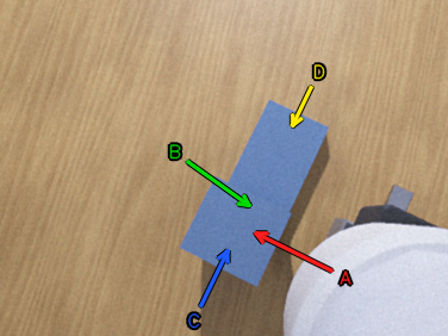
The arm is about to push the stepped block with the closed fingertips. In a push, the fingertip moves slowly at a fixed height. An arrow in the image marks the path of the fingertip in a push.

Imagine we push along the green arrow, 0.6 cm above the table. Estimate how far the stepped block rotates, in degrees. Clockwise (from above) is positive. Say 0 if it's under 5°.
0
